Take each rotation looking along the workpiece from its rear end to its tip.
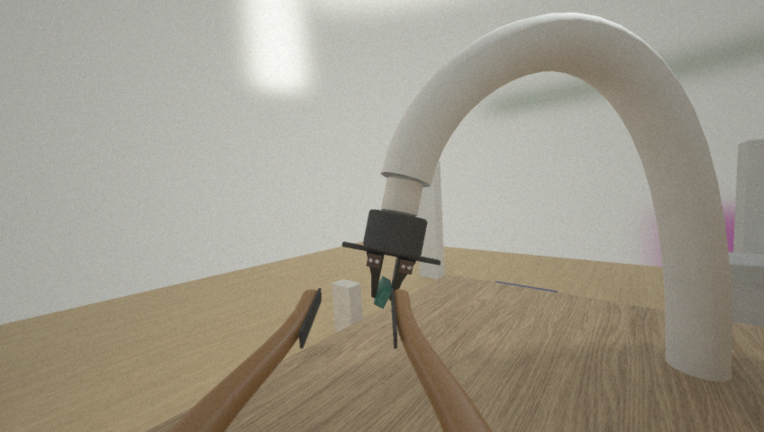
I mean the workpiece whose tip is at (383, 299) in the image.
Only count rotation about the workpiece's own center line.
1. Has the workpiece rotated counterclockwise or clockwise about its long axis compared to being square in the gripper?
Counterclockwise
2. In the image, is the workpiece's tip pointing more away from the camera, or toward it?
Toward
